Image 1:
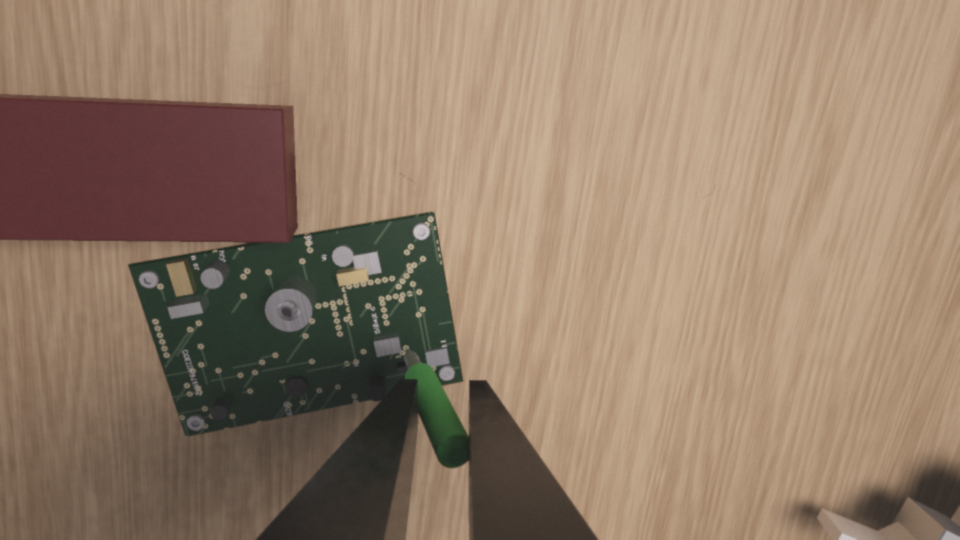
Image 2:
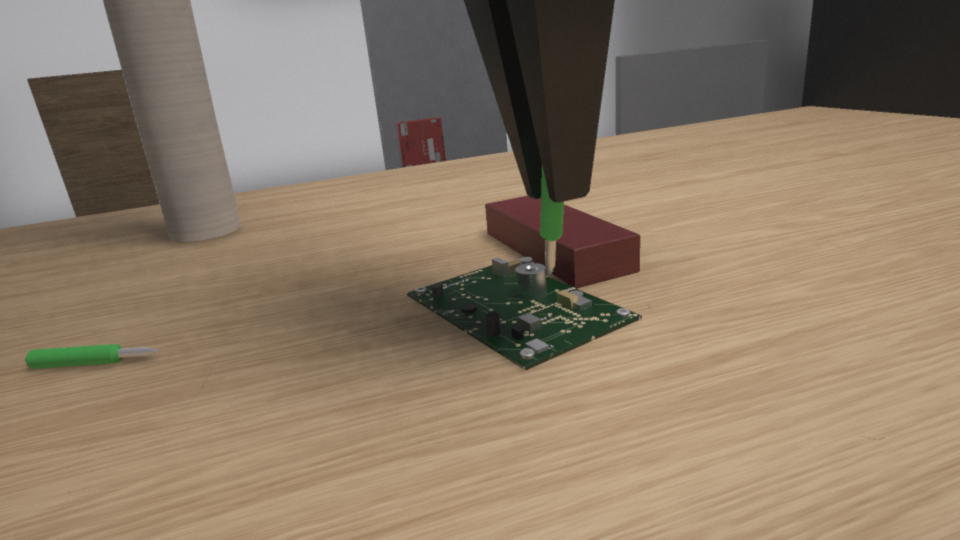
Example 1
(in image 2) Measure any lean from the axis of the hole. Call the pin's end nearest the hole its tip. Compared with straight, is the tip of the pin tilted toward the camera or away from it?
The tip is tilted 7.9° away from the camera.

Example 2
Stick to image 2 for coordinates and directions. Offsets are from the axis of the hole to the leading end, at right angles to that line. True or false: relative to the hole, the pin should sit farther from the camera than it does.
True

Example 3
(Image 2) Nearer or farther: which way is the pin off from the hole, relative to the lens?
Nearer

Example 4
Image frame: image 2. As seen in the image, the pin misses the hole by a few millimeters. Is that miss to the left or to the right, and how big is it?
To the right, 8 mm

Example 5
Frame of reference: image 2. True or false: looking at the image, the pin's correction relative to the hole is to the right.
False

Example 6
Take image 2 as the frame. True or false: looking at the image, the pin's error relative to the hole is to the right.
True

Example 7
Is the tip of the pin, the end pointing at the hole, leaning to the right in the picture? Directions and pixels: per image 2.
No

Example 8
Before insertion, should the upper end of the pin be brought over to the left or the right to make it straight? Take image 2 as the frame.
left

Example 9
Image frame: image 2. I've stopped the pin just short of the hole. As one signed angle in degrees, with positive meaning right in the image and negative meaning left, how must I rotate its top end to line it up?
-4.3°
